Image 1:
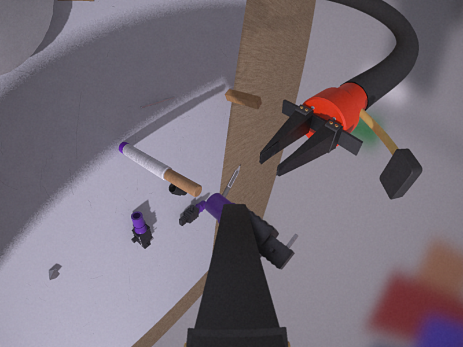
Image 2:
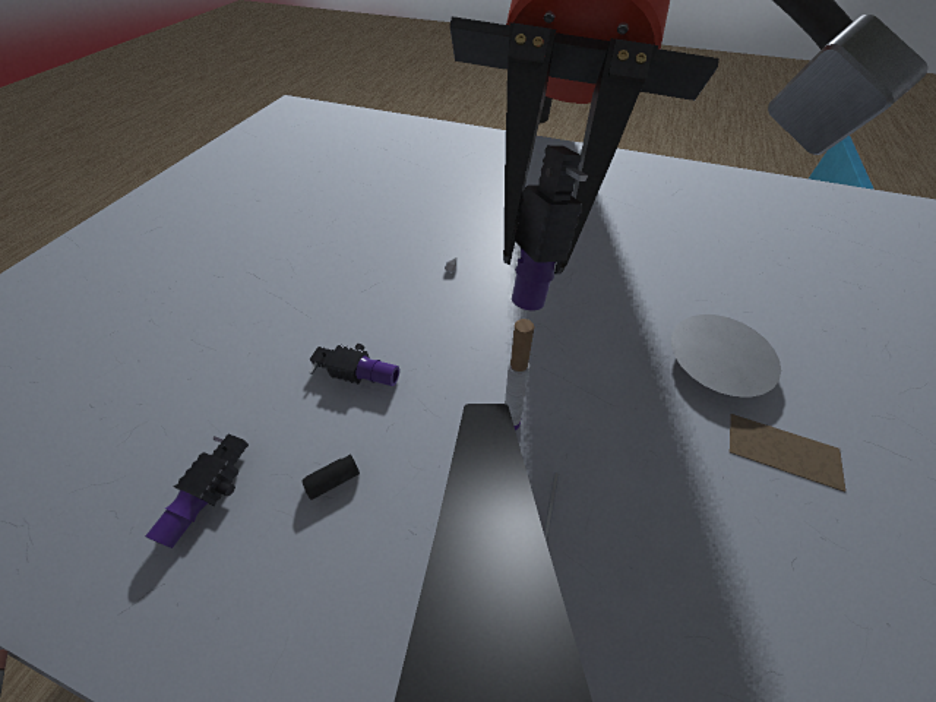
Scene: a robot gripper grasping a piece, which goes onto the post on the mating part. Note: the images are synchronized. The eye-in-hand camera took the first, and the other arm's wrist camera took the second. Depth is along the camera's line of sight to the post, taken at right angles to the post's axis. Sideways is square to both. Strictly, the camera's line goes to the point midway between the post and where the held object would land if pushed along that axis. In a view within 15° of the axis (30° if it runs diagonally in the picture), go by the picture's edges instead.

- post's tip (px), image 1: (198, 191)
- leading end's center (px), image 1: (213, 202)
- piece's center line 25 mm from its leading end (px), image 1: (234, 219)
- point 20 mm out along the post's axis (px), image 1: (217, 202)
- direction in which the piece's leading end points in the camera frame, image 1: [-0.67, -0.44, 0.59]
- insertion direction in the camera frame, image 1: [-0.83, -0.39, 0.39]
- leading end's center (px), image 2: (527, 301)
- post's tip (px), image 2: (524, 325)
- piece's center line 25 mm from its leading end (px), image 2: (538, 258)
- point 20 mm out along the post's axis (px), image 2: (527, 300)
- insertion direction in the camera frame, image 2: [0.00, 0.62, 0.79]
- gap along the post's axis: 17.3 mm
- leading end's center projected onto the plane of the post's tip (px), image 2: (524, 323)
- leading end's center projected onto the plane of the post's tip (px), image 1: (196, 192)
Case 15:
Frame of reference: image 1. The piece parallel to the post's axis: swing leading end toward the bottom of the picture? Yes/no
yes
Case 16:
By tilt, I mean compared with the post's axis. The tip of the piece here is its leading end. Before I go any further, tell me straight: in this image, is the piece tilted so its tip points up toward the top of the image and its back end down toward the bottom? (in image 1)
Yes
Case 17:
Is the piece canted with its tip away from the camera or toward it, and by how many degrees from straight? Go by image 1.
Tip away from the camera, 12°
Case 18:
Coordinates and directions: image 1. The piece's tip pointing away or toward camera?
away
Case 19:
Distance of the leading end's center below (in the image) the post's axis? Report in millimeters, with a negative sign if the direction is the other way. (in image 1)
1.6
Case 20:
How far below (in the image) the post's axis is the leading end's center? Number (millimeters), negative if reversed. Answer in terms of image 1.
1.6
